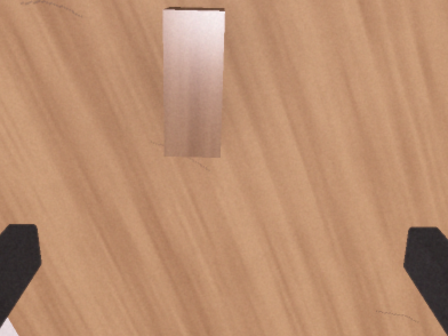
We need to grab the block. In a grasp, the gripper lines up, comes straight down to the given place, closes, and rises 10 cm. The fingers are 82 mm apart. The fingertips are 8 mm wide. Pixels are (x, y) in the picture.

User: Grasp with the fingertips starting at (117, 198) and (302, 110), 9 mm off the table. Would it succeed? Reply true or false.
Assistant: false
